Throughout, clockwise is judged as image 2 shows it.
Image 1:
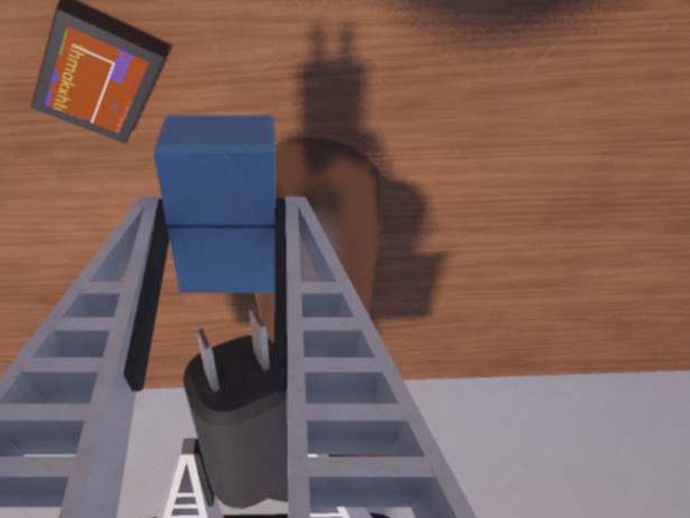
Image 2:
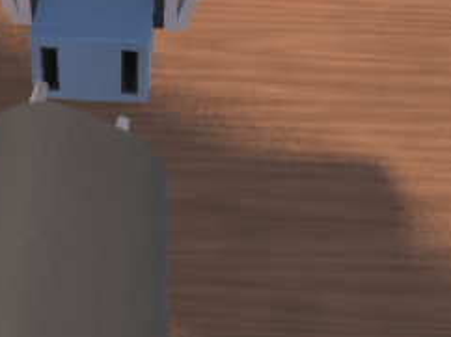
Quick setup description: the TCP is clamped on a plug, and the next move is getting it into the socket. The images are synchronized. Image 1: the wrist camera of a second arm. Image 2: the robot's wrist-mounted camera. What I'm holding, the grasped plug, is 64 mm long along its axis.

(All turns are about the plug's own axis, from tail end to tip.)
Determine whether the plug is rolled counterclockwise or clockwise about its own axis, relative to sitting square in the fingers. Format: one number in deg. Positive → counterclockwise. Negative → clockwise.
-24
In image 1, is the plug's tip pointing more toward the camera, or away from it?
toward
